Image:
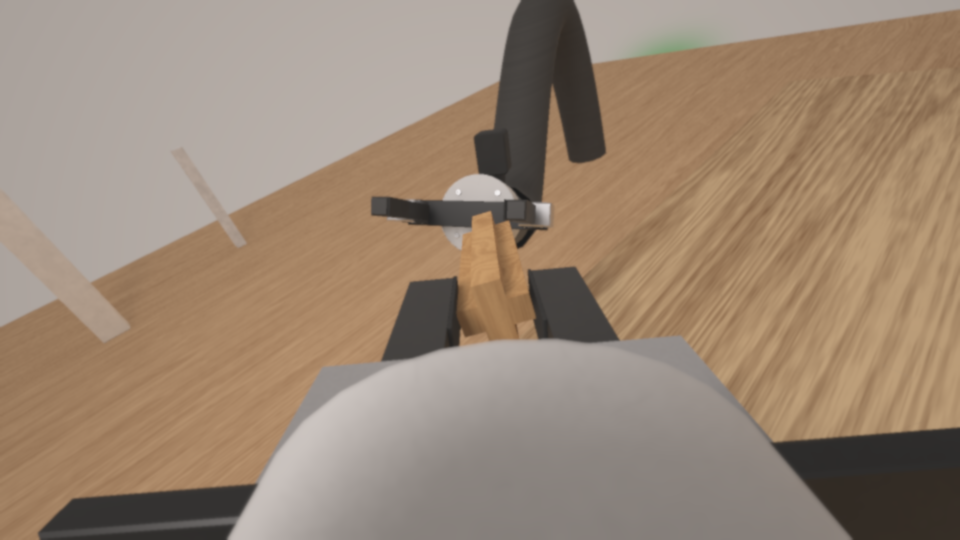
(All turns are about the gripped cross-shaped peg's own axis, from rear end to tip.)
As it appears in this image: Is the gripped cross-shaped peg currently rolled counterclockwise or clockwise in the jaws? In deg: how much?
Counterclockwise, 11°
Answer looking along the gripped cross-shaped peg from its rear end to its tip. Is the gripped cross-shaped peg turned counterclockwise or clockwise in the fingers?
Counterclockwise
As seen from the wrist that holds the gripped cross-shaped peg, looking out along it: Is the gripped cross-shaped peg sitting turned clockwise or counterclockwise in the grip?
Counterclockwise
